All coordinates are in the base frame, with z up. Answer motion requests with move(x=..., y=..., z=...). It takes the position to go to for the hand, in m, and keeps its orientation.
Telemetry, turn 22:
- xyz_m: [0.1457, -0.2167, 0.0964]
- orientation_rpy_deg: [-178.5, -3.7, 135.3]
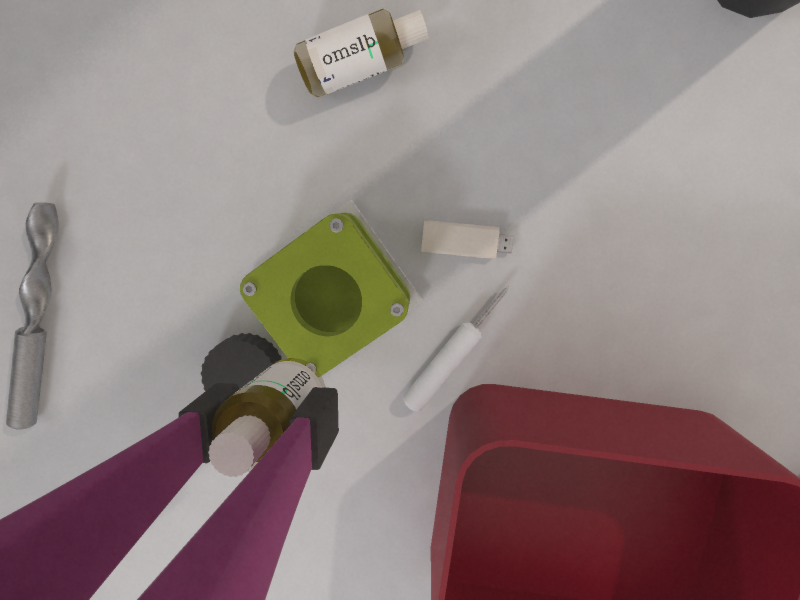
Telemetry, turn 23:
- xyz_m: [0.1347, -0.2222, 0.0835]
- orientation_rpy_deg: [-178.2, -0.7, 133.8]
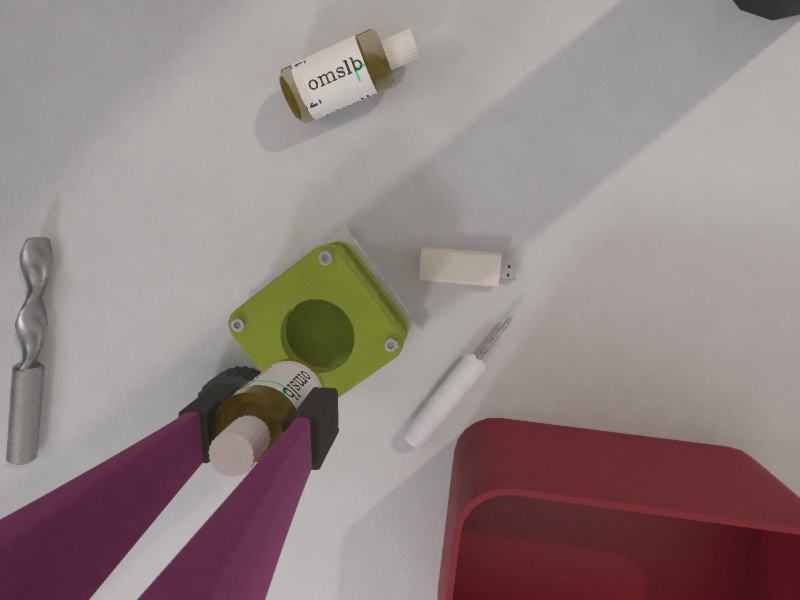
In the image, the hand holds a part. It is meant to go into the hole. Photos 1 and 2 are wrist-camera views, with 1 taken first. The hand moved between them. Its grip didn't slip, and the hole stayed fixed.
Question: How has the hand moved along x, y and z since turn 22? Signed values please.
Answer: [-0.0110, -0.0055, -0.0129]
